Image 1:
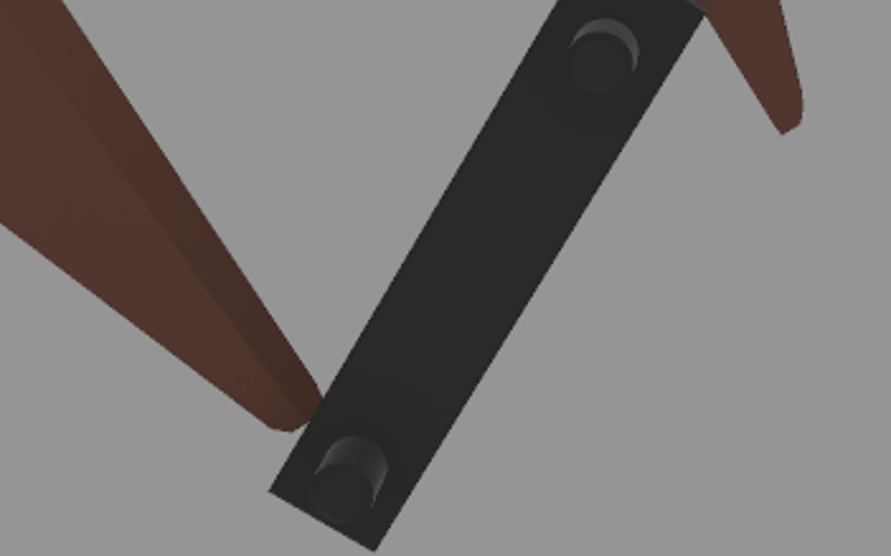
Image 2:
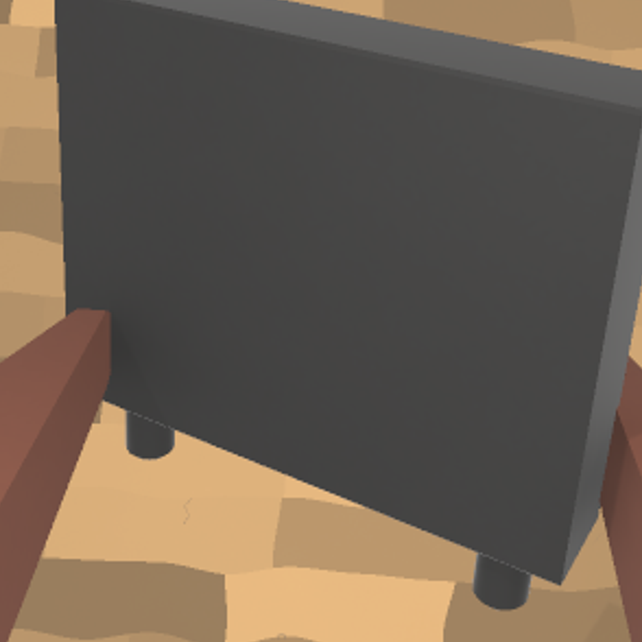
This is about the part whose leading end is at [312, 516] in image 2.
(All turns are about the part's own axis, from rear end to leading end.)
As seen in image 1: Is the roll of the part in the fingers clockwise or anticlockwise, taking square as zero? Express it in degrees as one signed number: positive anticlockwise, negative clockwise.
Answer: +27
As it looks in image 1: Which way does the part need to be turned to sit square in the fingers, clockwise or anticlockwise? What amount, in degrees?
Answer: clockwise, 27°
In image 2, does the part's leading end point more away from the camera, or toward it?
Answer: away
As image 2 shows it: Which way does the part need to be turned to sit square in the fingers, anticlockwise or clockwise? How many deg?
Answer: anticlockwise, 27°
